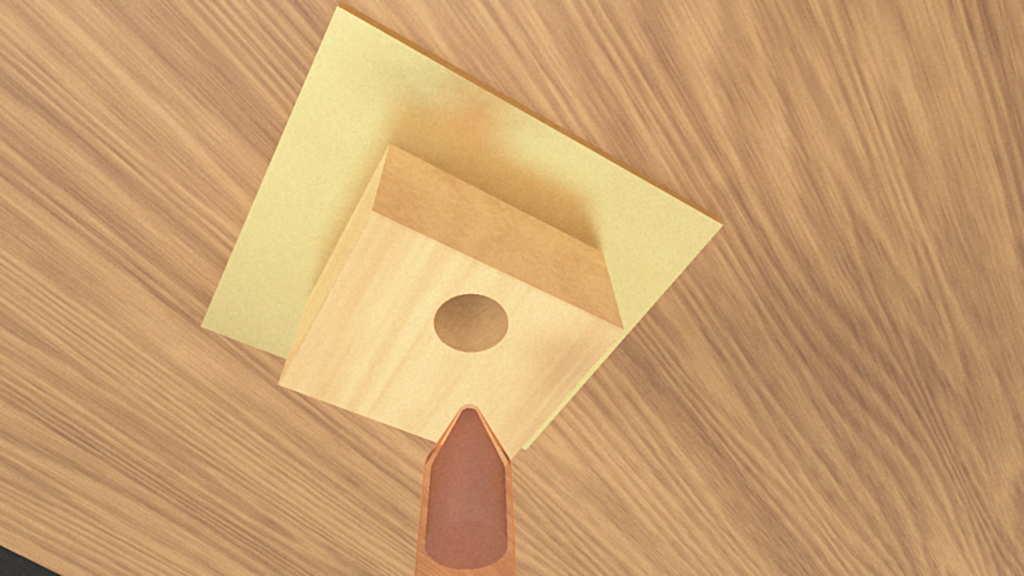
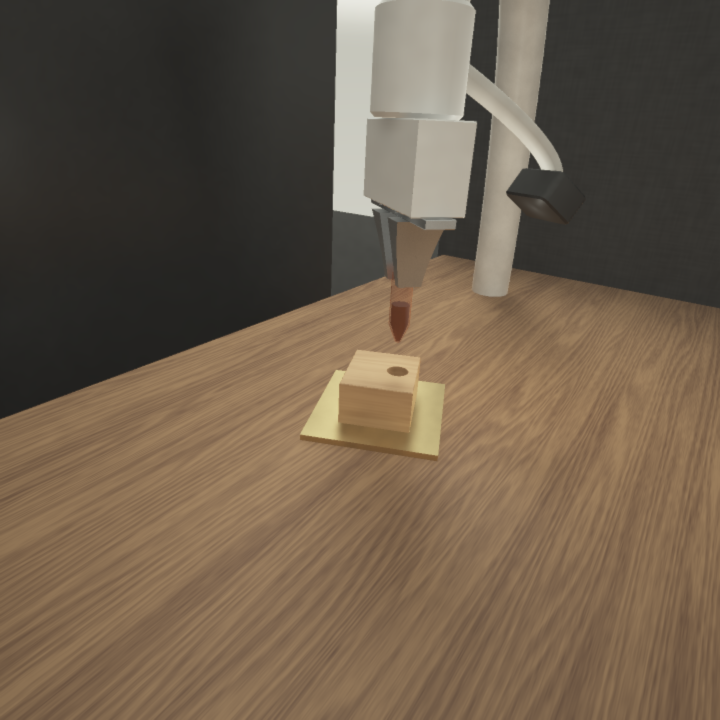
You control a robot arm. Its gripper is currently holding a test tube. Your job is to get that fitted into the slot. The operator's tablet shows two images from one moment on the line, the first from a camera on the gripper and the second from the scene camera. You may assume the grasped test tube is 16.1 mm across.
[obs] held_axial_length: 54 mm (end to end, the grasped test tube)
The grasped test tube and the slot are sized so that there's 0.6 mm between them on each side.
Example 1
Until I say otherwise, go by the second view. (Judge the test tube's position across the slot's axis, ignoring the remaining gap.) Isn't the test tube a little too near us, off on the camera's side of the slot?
Yes
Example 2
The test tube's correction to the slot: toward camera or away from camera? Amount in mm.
Away from camera, 1 mm.
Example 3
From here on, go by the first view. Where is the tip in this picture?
(469,410)
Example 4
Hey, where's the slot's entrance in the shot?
(471,324)
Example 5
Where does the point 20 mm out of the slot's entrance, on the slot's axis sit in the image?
(470,384)
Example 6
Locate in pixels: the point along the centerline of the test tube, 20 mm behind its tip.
(467,492)
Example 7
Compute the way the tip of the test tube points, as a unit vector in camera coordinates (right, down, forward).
[-0.03, -0.58, 0.81]
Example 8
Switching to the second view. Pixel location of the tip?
(397,341)
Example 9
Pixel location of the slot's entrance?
(397,371)
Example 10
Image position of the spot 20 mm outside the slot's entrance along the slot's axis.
(399,348)
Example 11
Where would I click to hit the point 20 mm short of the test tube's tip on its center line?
(399,317)
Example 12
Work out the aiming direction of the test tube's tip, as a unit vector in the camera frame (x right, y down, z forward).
[-0.04, 0.91, 0.41]
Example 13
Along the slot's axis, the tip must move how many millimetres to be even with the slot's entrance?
26 mm
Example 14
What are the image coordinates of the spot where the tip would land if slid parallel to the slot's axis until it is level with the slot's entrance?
(395,371)
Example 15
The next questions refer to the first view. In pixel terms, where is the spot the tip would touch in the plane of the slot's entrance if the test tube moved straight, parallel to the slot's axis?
(470,330)
